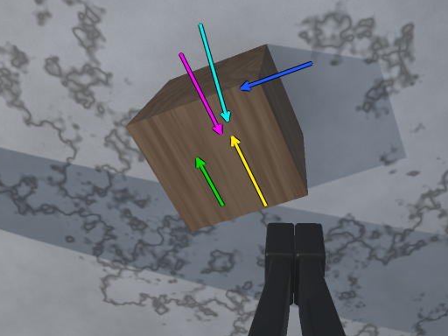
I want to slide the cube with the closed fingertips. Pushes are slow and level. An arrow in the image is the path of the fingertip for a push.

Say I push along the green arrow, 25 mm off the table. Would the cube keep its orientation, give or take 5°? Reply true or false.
false
